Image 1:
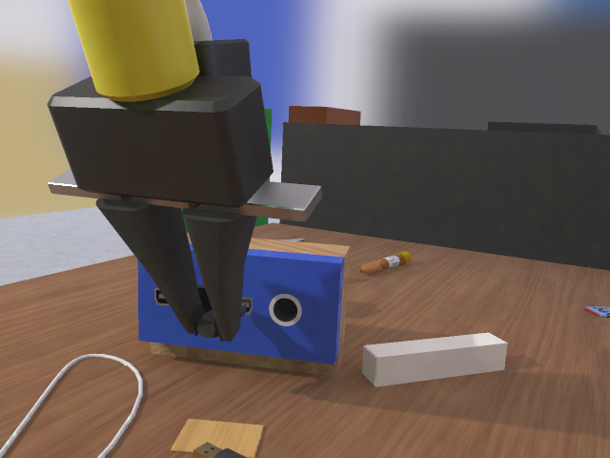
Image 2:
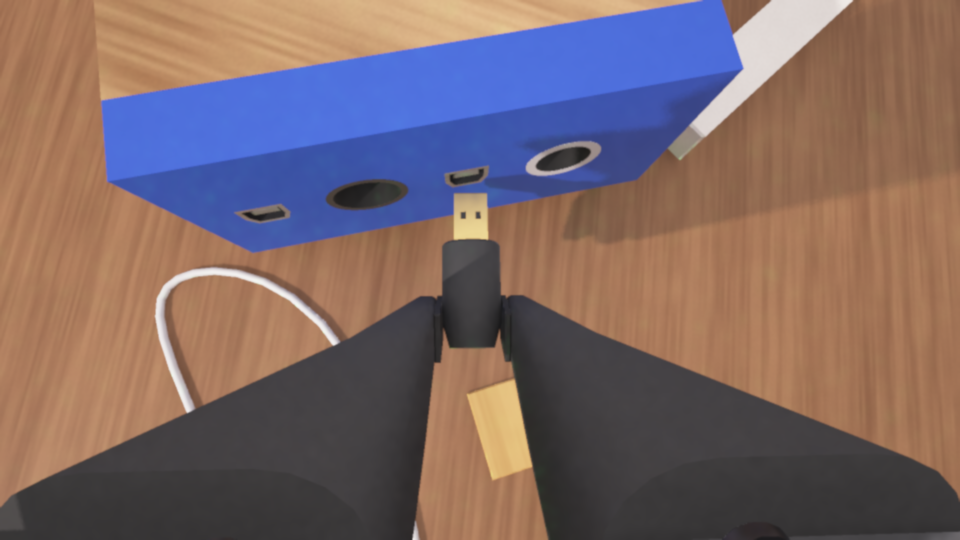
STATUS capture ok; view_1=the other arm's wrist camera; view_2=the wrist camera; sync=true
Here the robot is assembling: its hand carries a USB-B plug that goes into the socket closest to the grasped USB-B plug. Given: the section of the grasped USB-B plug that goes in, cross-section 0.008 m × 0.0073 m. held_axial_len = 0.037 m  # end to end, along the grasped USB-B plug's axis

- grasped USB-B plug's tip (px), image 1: (240, 308)
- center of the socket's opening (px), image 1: (243, 305)
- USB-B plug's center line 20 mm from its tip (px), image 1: (222, 318)
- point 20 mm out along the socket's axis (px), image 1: (232, 316)
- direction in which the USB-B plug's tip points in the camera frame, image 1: [0.36, -0.15, 0.92]
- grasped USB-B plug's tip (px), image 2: (470, 197)
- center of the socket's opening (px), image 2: (466, 177)
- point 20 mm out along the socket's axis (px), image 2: (482, 253)
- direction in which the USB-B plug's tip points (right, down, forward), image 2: [-0.02, -0.98, 0.18]
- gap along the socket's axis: 5.4 mm
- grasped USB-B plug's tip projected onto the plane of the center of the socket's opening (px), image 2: (465, 177)
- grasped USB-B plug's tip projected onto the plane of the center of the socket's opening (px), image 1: (243, 305)
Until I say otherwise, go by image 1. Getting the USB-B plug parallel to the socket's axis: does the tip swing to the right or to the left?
left
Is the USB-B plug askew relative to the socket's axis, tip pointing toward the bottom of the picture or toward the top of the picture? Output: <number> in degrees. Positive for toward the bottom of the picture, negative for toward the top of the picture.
+1
